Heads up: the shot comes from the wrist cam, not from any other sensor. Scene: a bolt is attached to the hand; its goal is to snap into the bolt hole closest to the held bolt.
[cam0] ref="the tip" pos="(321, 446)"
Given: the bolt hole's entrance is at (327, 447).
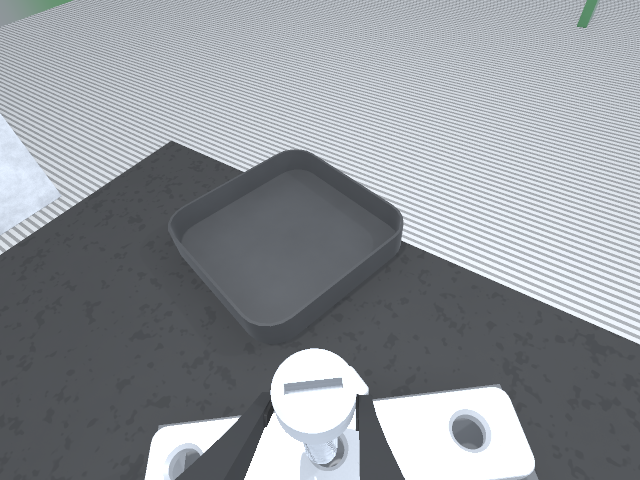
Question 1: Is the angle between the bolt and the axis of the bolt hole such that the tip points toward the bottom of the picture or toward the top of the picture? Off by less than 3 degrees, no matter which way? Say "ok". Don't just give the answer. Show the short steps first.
Tip at (321, 446)
50 mm back along its center line: (315, 406)
If it were straight, that would be at (313, 411)
The difference has a component of 4.7 px toward the top of the picture
At about 2.69 px/mm, that's 4.7 / 2.69 = 1.7 mm
Its top leans asin(1.7 / 50) = 2° that way, so its tip points toward the bottom of the picture
So: ok
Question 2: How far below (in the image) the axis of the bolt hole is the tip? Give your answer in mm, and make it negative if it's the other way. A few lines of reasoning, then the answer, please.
Tip at (321, 446), bolt hole at (327, 447)
Gap along the axis ≈ 5.8 mm
Pushed straight in, it lands at (321, 449)
Its miss has a component of 1.8 px toward the bottom of the picture
Scale that way ≈ 2.25 px/mm
Offset = 1.8 / 2.25 = 0.8 mm
So: 0.8
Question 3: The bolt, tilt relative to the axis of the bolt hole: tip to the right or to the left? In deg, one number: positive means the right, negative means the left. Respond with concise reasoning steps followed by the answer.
Tip at (321, 446)
50 mm back along its center line: (315, 406)
If it were straight, that would be at (313, 411)
The difference has a component of 2.7 px to the right
At about 2.59 px/mm, that's 2.7 / 2.59 = 1.0 mm
Its top leans asin(1.0 / 50) = 1° that way, so its tip points to the left
So: -1
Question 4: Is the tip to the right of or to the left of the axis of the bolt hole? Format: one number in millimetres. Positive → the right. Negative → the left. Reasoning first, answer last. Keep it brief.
Tip at (321, 446), bolt hole at (327, 447)
Gap along the axis ≈ 5.8 mm
Pushed straight in, it lands at (321, 449)
Its miss has a component of 5.9 px to the left
Scale that way ≈ 2.04 px/mm
Offset = 5.9 / 2.04 = 2.9 mm
So: -2.9
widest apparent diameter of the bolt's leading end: 33 px
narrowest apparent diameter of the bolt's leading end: 30 px
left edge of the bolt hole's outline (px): (311, 448)
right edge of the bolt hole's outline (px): (344, 447)
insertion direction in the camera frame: [0.06, 0.66, 0.75]
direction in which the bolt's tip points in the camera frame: [0.04, 0.69, 0.73]
